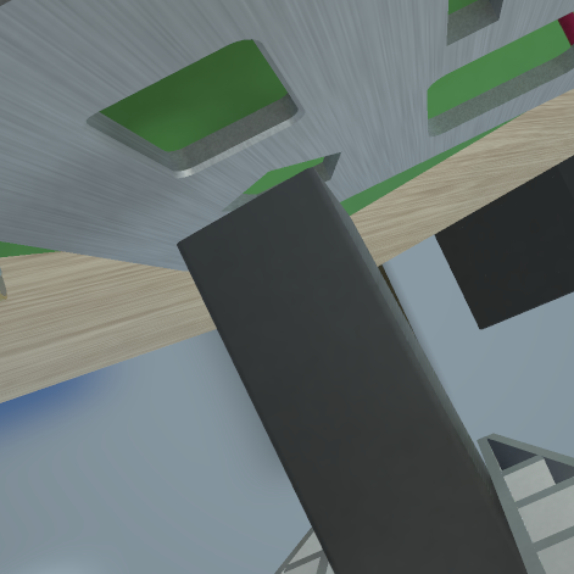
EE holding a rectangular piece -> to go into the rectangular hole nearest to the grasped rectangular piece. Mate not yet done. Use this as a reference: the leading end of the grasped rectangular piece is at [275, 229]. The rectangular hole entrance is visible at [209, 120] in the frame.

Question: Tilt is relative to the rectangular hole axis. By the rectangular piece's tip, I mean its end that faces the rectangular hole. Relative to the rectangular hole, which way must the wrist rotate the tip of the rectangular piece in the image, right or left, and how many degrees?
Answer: Right, 3 degrees
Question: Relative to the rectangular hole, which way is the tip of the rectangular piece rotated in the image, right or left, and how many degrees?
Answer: Left, 3 degrees
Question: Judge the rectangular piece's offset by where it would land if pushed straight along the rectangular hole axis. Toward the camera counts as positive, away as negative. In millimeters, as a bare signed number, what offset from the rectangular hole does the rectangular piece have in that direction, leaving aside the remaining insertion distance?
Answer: -0.8
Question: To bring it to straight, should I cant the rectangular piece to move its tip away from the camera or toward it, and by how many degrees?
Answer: Tip toward the camera, 6°
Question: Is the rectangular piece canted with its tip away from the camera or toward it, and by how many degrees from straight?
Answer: Tip away from the camera, 6°
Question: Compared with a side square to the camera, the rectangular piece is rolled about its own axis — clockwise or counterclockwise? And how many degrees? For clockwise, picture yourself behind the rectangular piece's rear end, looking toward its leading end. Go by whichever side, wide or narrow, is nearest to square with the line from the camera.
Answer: 9° counterclockwise
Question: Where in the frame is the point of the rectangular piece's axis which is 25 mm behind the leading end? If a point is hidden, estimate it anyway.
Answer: [343, 361]
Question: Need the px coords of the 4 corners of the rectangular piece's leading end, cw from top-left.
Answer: [173, 244], [312, 165], [351, 218], [248, 277]
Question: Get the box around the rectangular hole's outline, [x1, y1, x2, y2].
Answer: [79, 37, 303, 178]
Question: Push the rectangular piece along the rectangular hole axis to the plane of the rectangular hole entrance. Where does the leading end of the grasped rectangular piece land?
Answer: [223, 116]
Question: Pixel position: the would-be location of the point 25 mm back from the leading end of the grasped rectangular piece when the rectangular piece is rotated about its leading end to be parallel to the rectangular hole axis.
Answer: [337, 365]
